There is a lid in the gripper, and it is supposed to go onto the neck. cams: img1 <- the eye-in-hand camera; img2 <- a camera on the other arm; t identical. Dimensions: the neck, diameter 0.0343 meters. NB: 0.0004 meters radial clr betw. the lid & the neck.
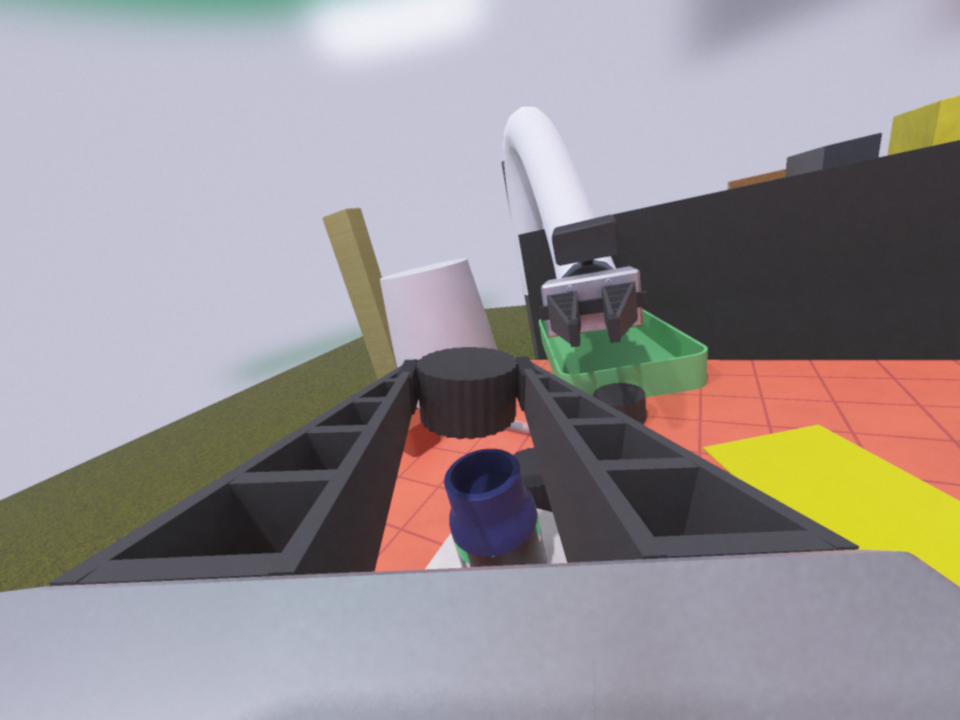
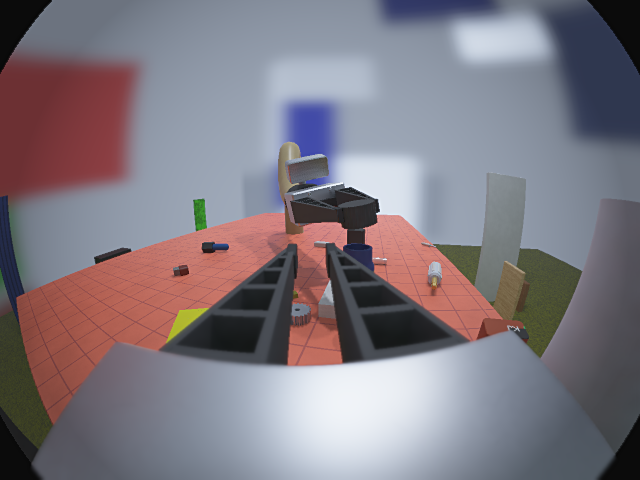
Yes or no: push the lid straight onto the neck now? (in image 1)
No. Tilt the lid's back end 12° left, pivoting on its bottom. Shift the lid 0.8 mm left and 3.5 mm to the near side. Then guide it straight on.
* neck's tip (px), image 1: (481, 471)
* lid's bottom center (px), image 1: (468, 413)
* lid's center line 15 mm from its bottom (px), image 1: (467, 380)
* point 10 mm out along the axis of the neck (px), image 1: (476, 452)
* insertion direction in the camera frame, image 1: [0.21, 0.92, 0.33]
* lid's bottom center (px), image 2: (359, 223)
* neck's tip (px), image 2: (357, 246)
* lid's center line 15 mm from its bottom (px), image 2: (357, 210)
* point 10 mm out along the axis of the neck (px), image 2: (358, 238)
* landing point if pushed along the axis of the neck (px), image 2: (359, 247)
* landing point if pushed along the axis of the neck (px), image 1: (481, 465)
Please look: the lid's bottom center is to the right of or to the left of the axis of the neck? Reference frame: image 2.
right
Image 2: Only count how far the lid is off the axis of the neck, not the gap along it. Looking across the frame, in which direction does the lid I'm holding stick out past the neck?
To the right.
